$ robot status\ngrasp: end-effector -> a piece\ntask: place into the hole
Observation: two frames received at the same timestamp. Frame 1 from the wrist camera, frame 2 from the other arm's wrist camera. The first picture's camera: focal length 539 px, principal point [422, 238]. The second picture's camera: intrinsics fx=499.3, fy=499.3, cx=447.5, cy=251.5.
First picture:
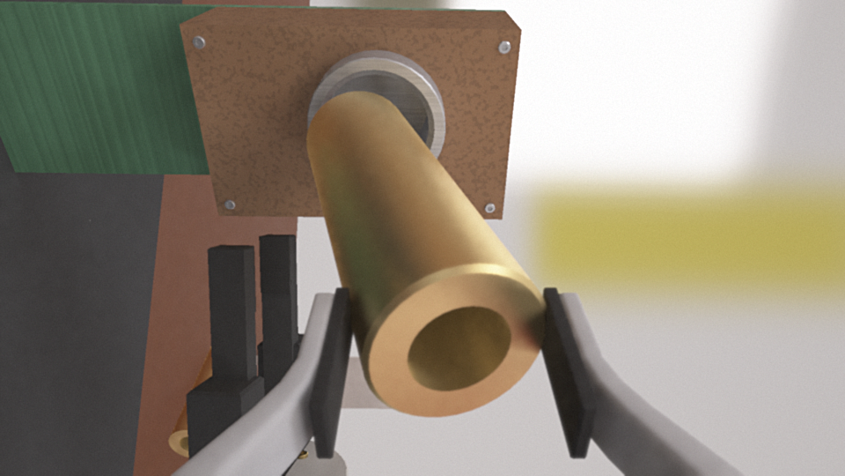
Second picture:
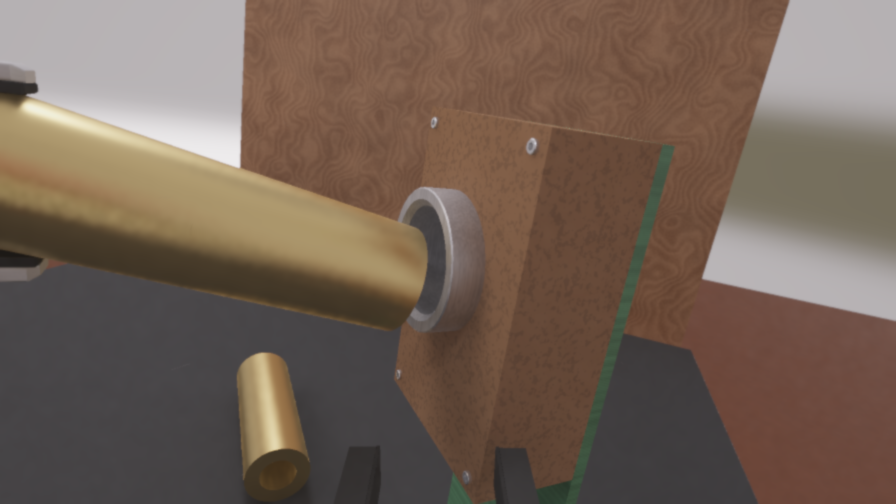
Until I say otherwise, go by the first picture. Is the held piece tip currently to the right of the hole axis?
No
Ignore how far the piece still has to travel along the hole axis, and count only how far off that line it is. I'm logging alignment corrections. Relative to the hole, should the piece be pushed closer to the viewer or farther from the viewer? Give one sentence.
It should be pushed closer to the viewer.
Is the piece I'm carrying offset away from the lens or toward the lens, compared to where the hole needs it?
It's offset away from the lens.
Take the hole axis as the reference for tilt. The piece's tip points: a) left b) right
a
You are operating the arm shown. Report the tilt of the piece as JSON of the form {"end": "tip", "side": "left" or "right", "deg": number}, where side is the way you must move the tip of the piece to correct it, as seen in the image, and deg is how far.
{"end": "tip", "side": "right", "deg": 14.8}
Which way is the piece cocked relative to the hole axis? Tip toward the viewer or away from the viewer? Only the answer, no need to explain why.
Away
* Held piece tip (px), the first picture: [358, 142]
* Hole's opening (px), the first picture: [376, 129]
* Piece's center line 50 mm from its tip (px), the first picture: [391, 210]
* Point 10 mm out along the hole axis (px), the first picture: [374, 139]
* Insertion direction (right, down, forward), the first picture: [0.00, -0.52, 0.86]
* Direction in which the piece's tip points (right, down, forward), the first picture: [-0.27, -0.49, 0.83]
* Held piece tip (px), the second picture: [398, 278]
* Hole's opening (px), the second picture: [418, 259]
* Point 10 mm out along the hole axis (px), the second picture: [389, 259]
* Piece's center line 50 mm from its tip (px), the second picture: [236, 233]
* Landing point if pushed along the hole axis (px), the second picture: [418, 277]
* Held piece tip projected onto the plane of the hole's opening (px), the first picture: [360, 134]
